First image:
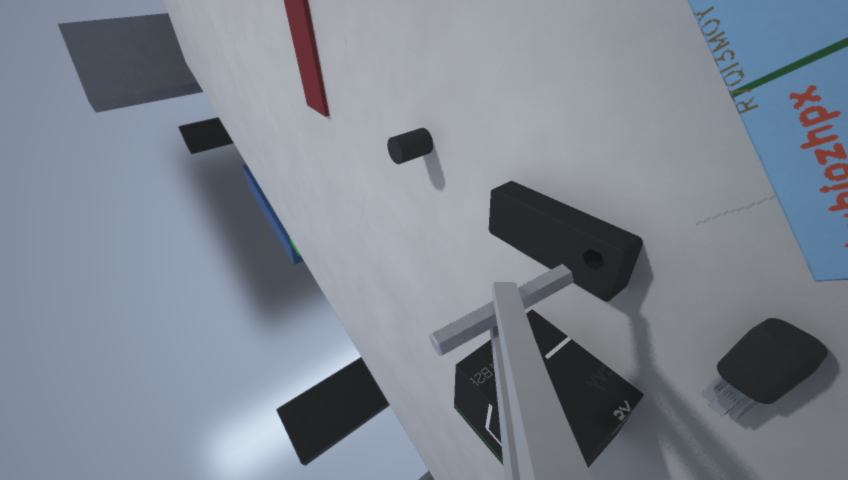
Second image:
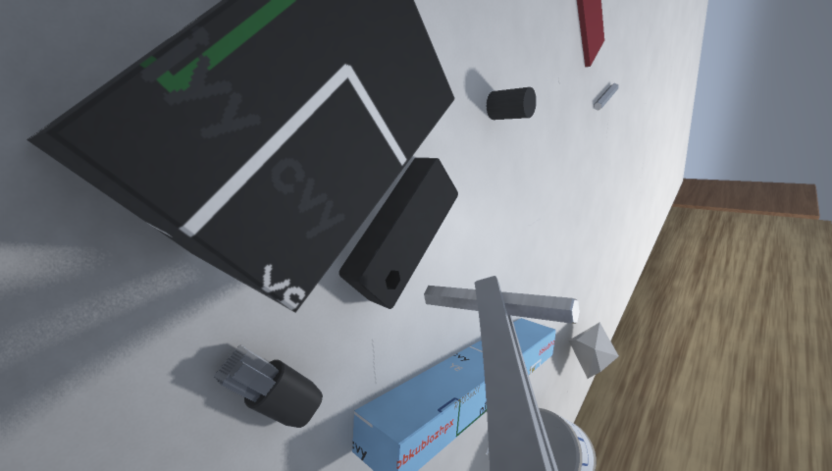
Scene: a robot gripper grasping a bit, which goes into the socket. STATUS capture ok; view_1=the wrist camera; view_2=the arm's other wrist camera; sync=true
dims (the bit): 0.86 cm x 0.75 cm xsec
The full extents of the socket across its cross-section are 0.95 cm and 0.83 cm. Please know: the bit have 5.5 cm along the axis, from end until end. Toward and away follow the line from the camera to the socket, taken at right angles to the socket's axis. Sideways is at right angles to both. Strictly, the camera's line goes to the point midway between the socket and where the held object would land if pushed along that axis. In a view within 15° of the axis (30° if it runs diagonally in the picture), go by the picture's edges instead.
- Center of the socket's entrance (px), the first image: (593, 259)
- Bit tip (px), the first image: (566, 273)
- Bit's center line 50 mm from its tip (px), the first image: (448, 337)
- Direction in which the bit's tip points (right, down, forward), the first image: [0.87, -0.39, 0.29]
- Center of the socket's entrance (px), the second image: (393, 280)
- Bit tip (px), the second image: (429, 295)
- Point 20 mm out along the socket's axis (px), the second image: (429, 292)
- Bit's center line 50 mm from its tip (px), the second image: (557, 309)
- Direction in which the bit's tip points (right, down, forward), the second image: [-0.77, 0.02, 0.64]
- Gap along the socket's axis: 0.0182 m
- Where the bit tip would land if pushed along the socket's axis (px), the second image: (396, 283)
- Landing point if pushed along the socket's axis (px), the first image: (595, 253)
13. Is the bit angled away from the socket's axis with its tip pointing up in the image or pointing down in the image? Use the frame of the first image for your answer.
Down
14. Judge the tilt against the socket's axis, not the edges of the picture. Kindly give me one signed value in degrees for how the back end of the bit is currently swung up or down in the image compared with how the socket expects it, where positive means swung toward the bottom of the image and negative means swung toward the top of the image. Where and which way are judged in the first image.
-6°
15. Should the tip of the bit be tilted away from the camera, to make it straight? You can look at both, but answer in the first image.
Yes
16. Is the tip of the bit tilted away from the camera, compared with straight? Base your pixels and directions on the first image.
No
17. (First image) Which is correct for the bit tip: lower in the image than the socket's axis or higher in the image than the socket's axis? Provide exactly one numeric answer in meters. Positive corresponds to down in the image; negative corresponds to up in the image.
-0.0015
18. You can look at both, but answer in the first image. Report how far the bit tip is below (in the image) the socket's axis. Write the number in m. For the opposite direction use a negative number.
-0.0015
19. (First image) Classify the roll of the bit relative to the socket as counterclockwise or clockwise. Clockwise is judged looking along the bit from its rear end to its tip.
Clockwise
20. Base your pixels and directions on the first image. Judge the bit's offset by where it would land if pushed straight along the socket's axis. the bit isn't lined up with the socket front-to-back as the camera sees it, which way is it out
forward, toward the camera
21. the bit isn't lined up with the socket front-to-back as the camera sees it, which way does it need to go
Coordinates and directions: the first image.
back, away from the camera
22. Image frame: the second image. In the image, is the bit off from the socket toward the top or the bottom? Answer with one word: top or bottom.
bottom
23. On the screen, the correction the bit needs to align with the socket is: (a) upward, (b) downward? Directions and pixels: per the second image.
(a) upward
